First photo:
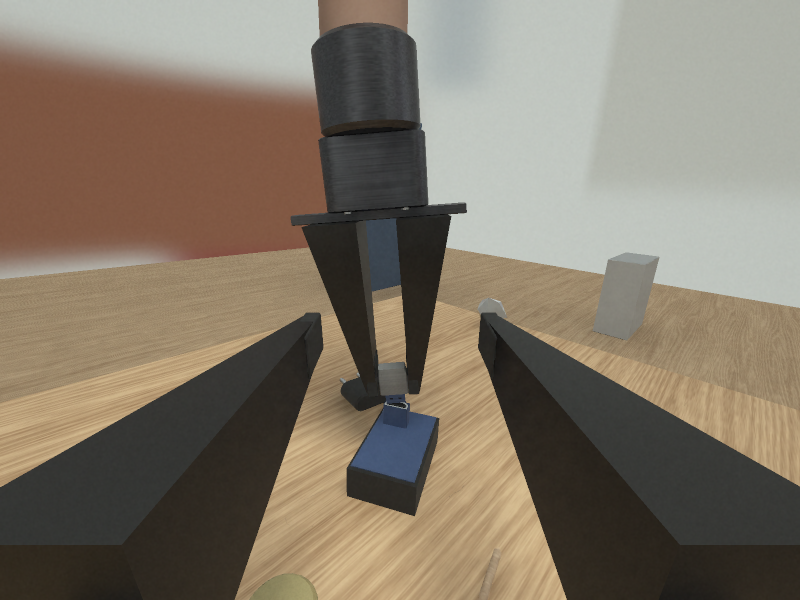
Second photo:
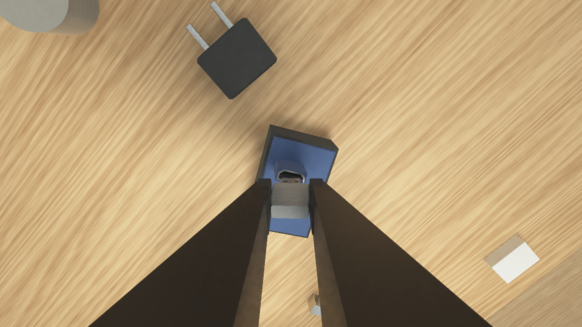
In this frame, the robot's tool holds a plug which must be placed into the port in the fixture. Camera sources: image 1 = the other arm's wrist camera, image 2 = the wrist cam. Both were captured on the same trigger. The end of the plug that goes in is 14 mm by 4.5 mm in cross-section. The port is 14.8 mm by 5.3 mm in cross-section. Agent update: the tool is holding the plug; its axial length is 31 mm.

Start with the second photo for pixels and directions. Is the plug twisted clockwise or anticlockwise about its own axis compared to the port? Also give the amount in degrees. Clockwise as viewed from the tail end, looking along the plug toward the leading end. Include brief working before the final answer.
Across its leading end, its midline runs from (279, 180) to (303, 181)
Matched to the port, that would run from (279, 178) to (302, 184)
So it's rolled about 16° anticlockwise
=> 16° anticlockwise
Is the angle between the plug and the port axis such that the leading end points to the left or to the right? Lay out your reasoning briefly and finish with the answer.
Leading end at (291, 181)
30 mm back along its center line: (289, 211)
If it were straight, that would be at (298, 205)
The difference has a component of 9.8 px to the left
At about 2.0 px/mm, that's 9.8 / 2.0 = 4.9 mm
Its tail end leans asin(4.9 / 30) = 9° that way, so its leading end points to the right
=> Right
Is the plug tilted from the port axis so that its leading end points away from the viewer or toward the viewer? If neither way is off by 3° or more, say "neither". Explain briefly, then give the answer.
Leading end at (291, 181)
30 mm back along its center line: (289, 211)
If it were straight, that would be at (298, 205)
The difference has a component of 4.0 px away from the viewer
At about 1.75 px/mm, that's 4.0 / 1.75 = 2.3 mm
Its tail end leans asin(2.3 / 30) = 4° that way, so its leading end points toward the viewer
=> Toward
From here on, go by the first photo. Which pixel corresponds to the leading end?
(396, 401)
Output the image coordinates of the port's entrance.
(396, 404)
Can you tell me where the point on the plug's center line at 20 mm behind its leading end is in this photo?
(393, 378)
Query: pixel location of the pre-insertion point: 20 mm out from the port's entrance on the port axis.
(397, 380)
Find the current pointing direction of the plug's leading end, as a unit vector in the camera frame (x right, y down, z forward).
[0.11, 0.91, 0.40]
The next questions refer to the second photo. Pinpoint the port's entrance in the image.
(291, 176)
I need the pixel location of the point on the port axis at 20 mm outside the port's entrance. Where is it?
(295, 191)
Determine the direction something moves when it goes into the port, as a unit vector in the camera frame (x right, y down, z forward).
[-0.11, -0.36, 0.93]
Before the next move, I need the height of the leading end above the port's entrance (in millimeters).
3.4
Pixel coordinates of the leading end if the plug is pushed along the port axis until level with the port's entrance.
(290, 178)
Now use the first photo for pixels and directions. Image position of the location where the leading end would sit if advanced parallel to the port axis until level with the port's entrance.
(396, 405)
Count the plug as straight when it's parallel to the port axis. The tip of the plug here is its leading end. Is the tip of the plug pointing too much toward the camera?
No
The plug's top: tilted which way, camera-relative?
Toward the camera.
